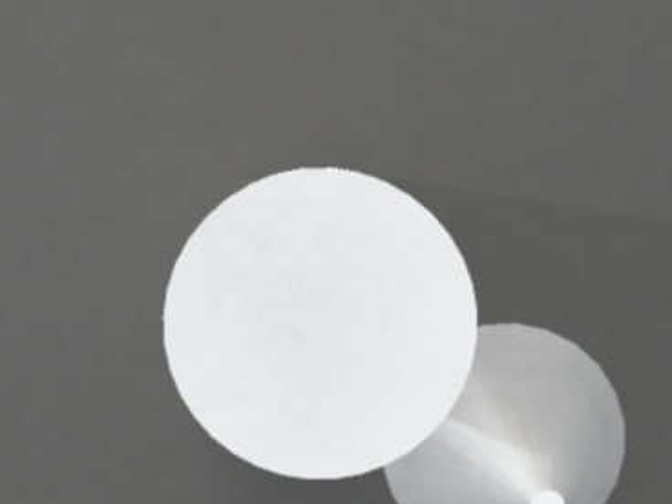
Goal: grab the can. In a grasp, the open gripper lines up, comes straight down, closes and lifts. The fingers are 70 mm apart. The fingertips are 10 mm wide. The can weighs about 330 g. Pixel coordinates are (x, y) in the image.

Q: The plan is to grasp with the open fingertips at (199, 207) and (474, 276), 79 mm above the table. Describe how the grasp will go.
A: It's held firmly, and lifts cleanly.
